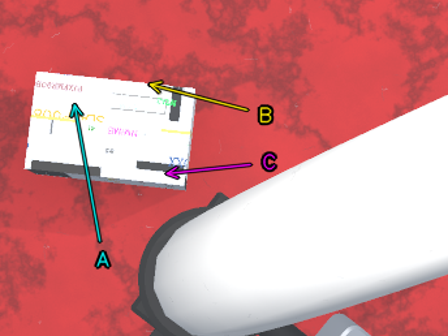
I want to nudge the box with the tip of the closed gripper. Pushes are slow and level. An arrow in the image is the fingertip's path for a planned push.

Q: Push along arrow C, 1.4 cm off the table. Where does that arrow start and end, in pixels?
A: From [250, 164] to [167, 173]

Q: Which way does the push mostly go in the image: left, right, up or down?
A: left

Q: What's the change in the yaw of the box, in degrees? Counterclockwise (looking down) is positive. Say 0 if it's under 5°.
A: -13
